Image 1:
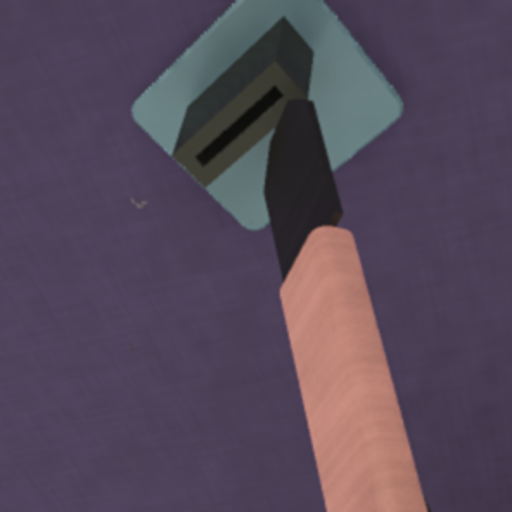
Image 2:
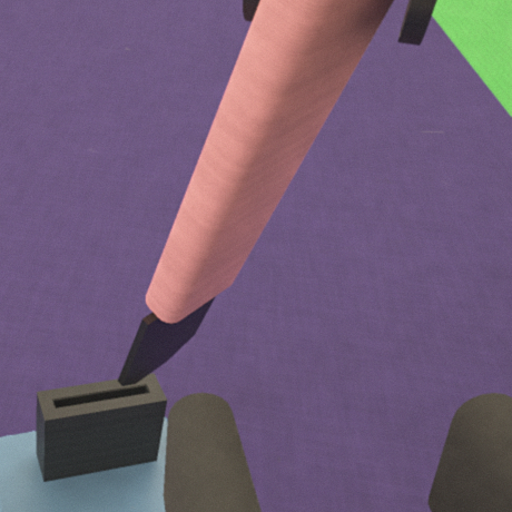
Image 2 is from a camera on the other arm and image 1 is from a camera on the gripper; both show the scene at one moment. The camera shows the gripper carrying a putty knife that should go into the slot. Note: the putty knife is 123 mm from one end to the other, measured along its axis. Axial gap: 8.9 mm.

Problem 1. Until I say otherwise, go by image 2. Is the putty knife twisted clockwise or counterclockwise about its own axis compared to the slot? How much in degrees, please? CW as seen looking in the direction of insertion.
25.6° counterclockwise

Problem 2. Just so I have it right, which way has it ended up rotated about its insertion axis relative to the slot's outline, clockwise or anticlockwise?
Anticlockwise

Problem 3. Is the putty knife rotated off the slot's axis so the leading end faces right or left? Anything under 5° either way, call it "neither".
Left

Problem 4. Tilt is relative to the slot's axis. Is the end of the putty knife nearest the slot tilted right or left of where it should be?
left

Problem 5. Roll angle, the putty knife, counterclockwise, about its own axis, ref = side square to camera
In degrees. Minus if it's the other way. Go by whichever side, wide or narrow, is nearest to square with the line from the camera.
-25.2

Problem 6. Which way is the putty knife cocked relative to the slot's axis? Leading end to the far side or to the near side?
Far side

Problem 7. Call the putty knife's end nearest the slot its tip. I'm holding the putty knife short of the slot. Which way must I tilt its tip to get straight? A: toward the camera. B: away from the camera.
A

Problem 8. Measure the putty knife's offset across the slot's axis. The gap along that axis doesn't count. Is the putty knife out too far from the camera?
Yes

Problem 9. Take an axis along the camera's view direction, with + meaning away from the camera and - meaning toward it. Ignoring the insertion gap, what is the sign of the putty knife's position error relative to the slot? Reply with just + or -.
+
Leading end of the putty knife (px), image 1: [280, 121]
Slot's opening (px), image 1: [238, 128]
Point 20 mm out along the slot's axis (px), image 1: [228, 172]
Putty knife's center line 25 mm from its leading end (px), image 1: [301, 209]
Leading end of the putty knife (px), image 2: [150, 371]
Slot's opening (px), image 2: [101, 395]
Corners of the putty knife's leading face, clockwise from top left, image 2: [133, 381], [164, 358], [167, 361], [135, 384]
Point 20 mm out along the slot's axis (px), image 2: [106, 339]
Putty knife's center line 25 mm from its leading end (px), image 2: [173, 323]
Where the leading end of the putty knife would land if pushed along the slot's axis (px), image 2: [146, 395]
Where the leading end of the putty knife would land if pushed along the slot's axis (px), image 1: [283, 102]

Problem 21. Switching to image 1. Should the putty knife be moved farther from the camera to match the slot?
Yes

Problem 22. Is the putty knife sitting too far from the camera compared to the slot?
No
